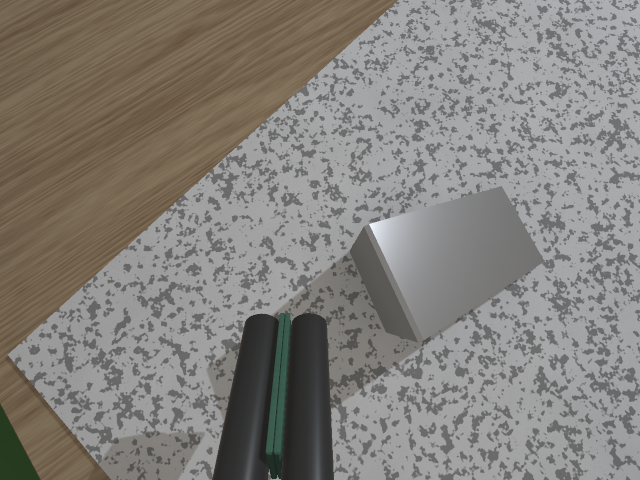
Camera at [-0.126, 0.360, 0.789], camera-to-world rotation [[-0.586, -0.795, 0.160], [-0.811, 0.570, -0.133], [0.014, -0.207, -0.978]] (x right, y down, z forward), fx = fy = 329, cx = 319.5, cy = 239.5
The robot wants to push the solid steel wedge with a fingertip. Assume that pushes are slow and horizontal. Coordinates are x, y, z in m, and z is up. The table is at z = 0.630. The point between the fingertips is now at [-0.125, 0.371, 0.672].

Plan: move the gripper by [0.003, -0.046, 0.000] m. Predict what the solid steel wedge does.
It slides, and turns clockwise by about 10° (seen from above).

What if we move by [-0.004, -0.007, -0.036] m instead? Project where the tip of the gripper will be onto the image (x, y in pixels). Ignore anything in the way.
[310, 321]
